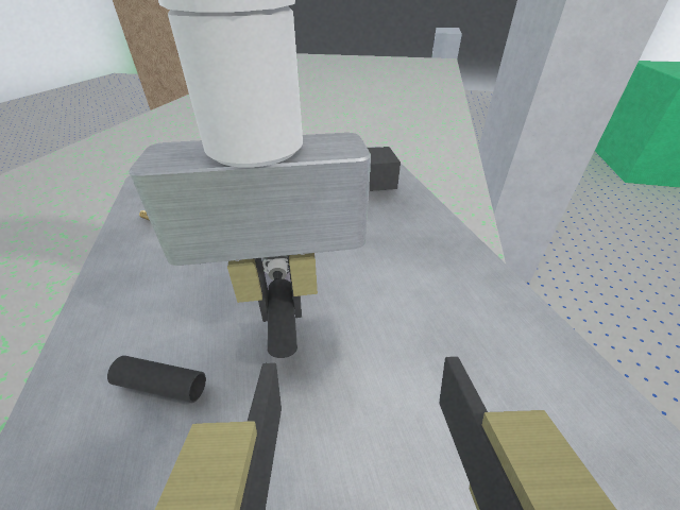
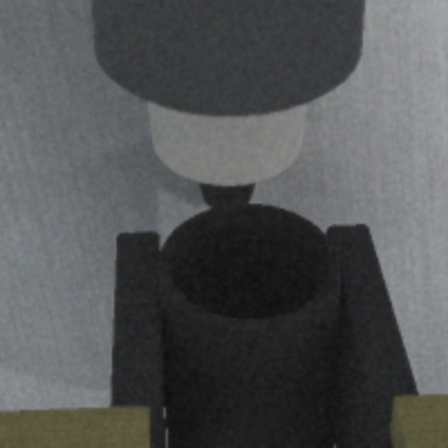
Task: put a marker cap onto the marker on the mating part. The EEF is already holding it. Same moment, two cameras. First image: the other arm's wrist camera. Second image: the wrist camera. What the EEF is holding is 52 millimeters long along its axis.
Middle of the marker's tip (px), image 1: (277, 280)
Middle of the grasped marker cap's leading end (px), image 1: (280, 287)
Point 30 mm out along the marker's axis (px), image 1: (277, 312)
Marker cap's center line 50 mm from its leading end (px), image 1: (282, 346)
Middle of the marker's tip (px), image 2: (227, 195)
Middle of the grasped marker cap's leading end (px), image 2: (248, 259)
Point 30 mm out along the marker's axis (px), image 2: (226, 435)
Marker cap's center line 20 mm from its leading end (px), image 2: (250, 419)
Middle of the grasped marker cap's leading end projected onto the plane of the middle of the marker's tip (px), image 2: (249, 193)
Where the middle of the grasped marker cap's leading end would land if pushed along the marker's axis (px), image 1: (280, 280)

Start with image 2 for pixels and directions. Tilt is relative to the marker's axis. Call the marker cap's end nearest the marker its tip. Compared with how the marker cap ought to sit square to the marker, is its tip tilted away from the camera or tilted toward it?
Away from the camera

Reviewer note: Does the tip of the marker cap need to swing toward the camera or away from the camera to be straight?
The tip needs to swing 2° toward the camera.

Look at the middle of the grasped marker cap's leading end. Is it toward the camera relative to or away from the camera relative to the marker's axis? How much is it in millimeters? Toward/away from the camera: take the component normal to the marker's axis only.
Away, 0.4 mm

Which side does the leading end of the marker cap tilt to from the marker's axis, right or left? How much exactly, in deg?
Left, 1 degree

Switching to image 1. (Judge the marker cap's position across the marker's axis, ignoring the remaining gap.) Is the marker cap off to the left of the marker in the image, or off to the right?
It's off to the right.

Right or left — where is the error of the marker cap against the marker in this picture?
Right
